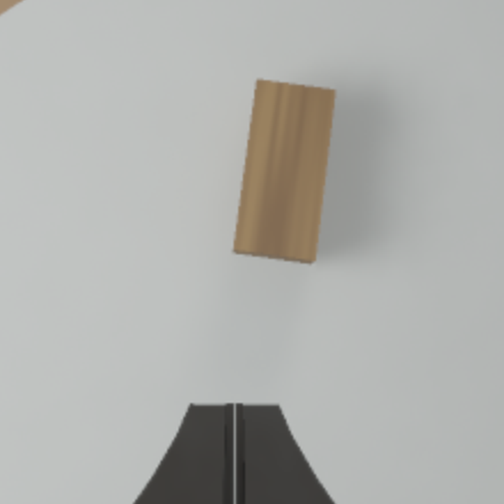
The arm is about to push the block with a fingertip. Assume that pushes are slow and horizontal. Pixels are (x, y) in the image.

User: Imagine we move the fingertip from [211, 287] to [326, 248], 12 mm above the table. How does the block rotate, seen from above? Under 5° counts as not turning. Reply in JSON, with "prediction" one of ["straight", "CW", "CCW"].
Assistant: {"prediction": "CCW"}
